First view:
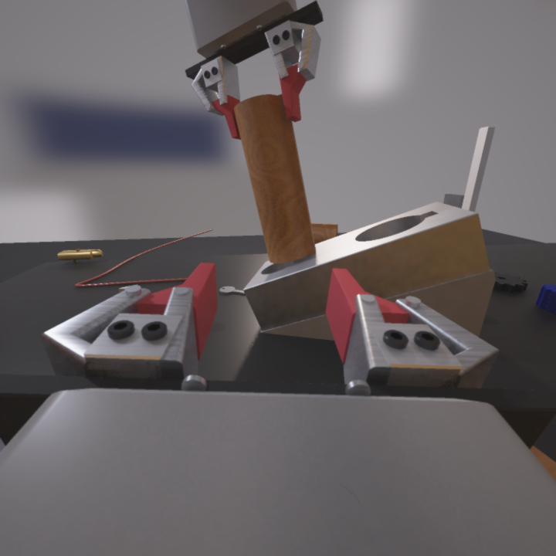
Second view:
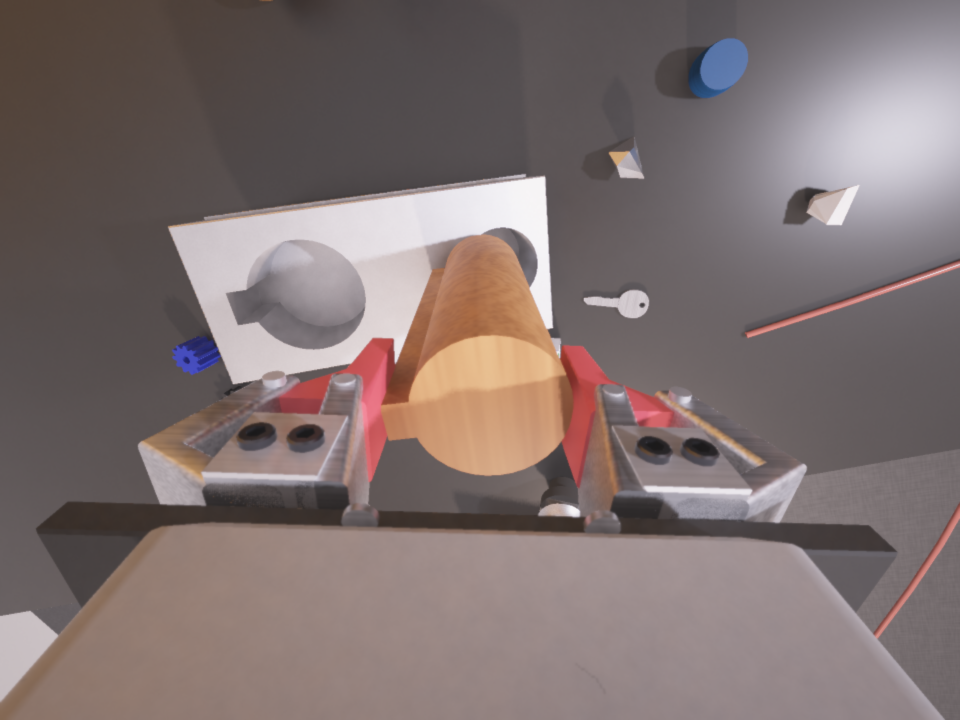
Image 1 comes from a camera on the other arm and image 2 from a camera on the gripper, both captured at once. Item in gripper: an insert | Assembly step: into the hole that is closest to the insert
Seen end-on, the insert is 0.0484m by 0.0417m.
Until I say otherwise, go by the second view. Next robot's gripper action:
Tilt the insert's tail end 9° right and 3° up in the image, pivoting on its leading end. Shift the insert 12.0 mm right and 2.0 mm up in the image. Then push it straight in.
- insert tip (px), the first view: [289, 257]
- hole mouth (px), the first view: [280, 265]
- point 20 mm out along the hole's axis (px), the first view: [273, 247]
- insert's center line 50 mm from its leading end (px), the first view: [278, 208]
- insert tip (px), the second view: [482, 272]
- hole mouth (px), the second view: [501, 266]
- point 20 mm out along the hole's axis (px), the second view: [509, 273]
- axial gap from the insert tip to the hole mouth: 4.8 mm
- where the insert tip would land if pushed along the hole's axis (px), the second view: [480, 271]
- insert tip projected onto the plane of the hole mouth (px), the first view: [291, 261]

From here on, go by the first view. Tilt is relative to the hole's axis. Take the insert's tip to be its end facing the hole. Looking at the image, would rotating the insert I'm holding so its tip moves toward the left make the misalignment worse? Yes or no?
Yes

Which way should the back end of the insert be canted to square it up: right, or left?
It should be canted left.
